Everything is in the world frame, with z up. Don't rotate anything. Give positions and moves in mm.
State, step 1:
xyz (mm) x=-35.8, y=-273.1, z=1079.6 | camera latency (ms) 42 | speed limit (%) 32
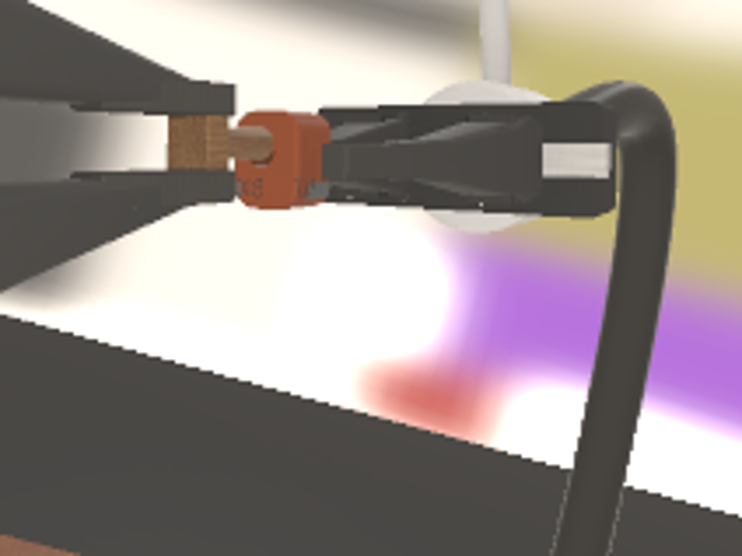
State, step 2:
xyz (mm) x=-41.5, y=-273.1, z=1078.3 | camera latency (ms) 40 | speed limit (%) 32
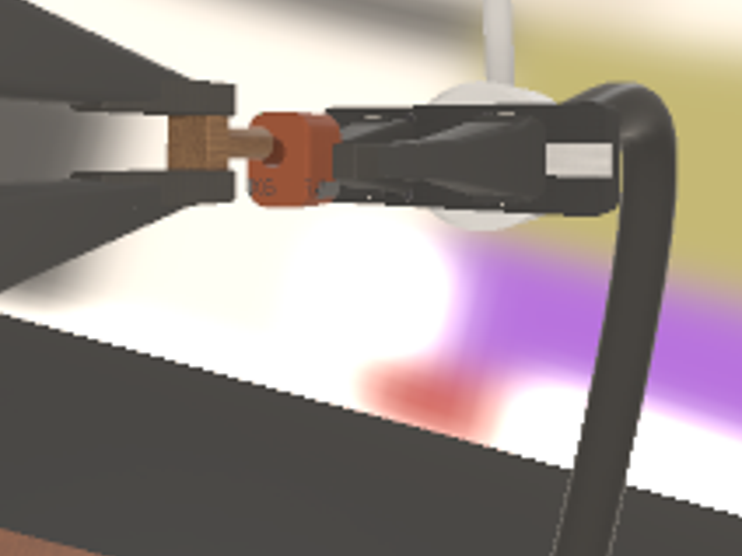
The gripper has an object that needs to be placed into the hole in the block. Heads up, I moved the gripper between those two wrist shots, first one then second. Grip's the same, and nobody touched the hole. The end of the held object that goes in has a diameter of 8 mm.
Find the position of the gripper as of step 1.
x=-35.8, y=-273.1, z=1079.6
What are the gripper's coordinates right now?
x=-41.5, y=-273.1, z=1078.3
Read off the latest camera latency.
40 ms
